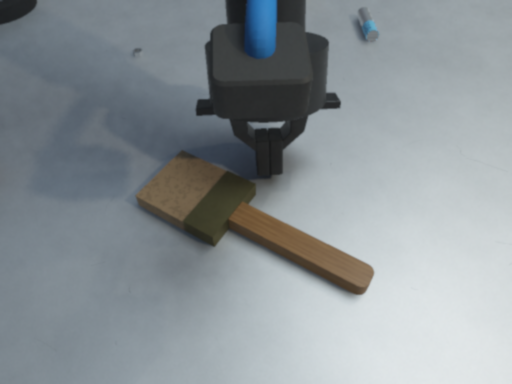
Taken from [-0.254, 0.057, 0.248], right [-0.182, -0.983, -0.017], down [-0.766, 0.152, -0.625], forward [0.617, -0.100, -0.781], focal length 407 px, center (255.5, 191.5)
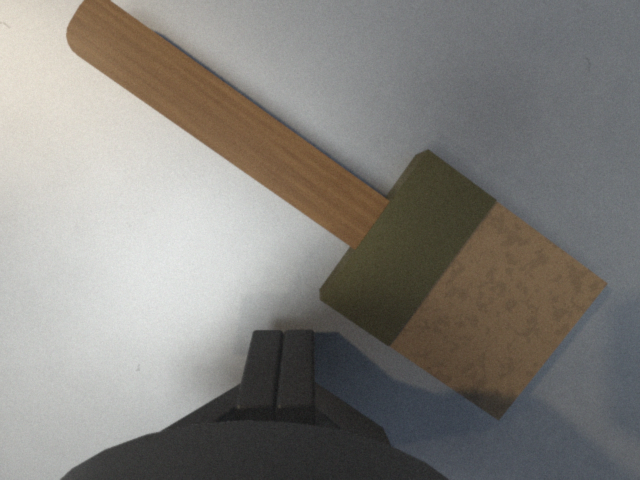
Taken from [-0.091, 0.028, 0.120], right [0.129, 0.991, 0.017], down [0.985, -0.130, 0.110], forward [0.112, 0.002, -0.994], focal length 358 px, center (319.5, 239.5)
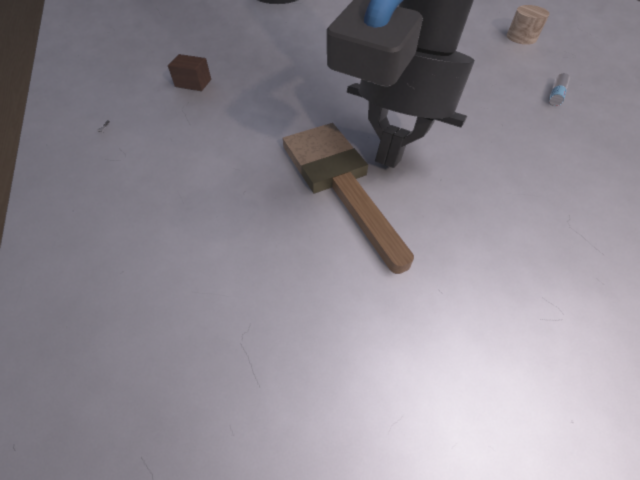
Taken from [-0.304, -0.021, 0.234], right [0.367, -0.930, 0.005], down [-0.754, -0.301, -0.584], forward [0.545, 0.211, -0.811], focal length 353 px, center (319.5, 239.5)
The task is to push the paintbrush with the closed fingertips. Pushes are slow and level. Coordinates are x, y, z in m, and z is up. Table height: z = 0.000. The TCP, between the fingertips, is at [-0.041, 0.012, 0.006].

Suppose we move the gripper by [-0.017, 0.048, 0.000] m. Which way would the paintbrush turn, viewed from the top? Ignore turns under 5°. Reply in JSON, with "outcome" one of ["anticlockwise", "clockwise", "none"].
{"outcome": "anticlockwise"}
